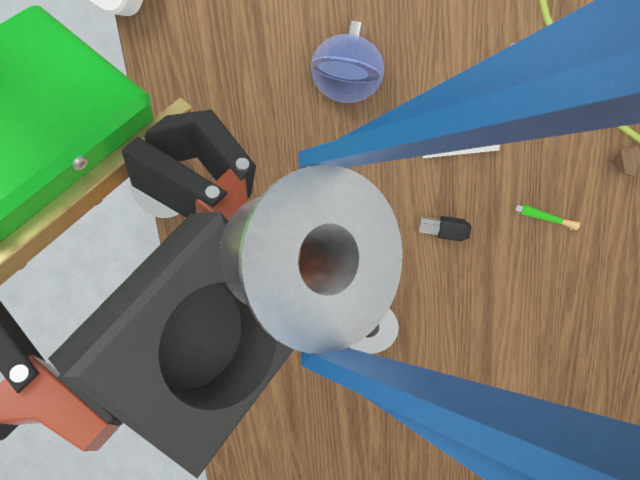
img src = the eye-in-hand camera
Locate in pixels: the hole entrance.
x=221, y=345
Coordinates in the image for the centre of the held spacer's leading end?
x=274, y=253
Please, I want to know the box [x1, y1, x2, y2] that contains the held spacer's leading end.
[219, 195, 323, 310]
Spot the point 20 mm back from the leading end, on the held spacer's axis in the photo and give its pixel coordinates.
x=305, y=256
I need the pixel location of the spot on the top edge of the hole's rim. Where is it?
x=236, y=283
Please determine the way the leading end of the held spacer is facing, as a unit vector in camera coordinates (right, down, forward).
[-0.52, -0.03, 0.85]
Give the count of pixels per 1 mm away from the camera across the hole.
3.0
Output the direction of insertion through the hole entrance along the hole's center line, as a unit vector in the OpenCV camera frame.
[-0.59, -0.01, 0.81]
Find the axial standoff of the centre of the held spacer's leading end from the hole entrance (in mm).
2 mm
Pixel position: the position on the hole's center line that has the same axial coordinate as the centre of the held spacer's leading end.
x=224, y=346
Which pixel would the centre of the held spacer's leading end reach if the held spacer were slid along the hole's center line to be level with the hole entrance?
x=271, y=252
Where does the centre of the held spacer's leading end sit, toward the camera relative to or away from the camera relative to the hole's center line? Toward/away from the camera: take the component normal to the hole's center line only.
away
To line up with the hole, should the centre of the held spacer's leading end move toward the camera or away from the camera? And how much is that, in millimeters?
toward, 9 mm
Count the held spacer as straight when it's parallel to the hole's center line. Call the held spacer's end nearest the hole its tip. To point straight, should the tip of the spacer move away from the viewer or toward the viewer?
toward
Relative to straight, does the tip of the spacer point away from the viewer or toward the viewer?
away
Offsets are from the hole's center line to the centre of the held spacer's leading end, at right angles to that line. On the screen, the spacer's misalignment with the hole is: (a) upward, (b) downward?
(a) upward
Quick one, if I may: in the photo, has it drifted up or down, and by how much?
Up, 31 mm
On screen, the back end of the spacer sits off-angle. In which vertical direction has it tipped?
Down
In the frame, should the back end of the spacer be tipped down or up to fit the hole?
up
